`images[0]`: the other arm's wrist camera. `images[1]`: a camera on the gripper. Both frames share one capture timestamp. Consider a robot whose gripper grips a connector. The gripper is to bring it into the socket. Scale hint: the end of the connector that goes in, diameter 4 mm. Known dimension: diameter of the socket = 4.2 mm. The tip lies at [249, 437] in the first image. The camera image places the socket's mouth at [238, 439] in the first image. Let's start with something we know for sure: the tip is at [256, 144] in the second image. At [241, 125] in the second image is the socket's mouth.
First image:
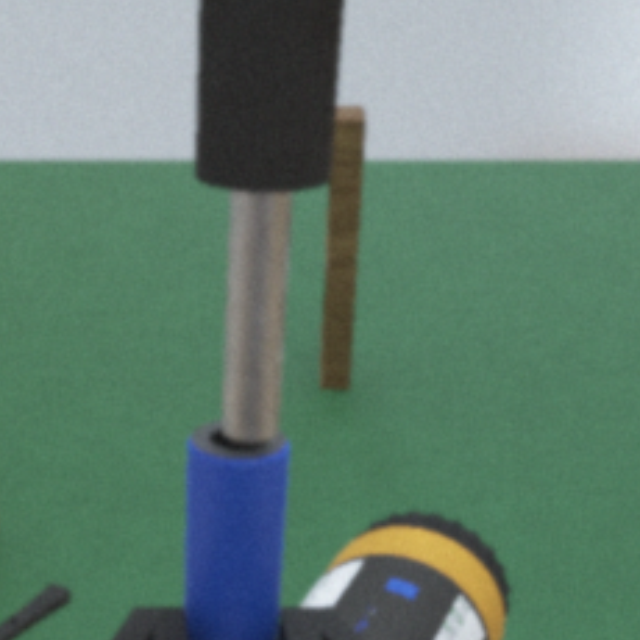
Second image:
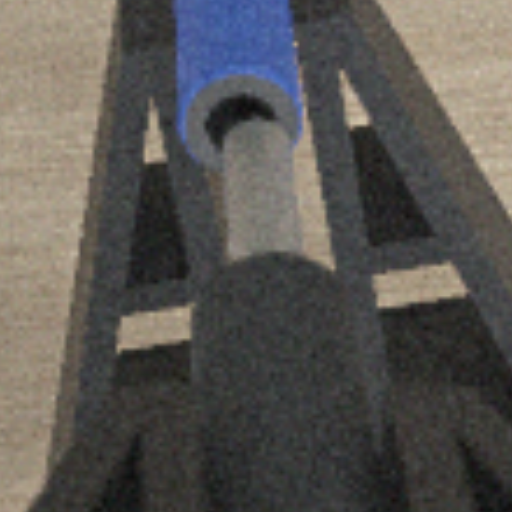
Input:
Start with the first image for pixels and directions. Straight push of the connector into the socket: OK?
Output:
No. Move the connector 0.8 mm left and 1.0 mm away from the camera. Then slide it straight in.
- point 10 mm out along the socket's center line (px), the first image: [244, 303]
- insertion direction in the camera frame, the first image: [0.00, 0.87, 0.50]
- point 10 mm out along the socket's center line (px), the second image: [248, 216]
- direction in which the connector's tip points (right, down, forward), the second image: [0.00, -0.58, 0.82]
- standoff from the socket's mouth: 0.6 mm
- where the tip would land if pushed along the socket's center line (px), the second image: [255, 138]
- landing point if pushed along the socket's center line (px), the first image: [249, 445]
